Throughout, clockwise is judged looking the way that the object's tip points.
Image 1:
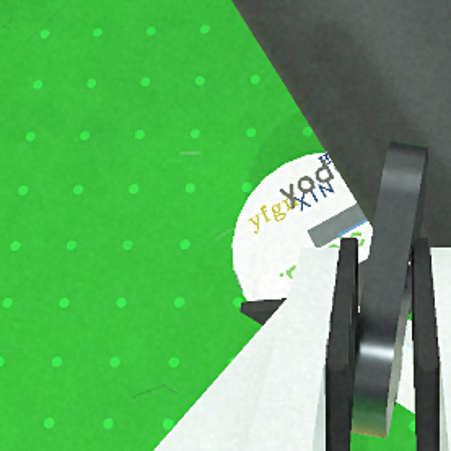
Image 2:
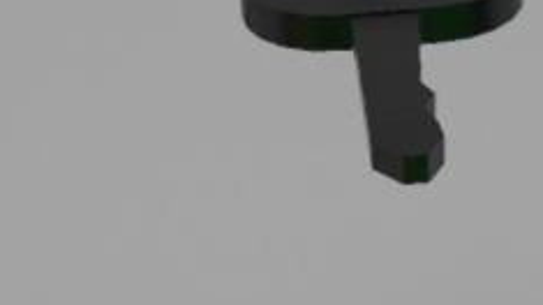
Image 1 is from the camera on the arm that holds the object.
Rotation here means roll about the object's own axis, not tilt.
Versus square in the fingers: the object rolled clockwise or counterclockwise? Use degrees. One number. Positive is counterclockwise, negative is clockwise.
-9

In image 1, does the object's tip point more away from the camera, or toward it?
Away

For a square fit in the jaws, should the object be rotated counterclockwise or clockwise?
Counterclockwise
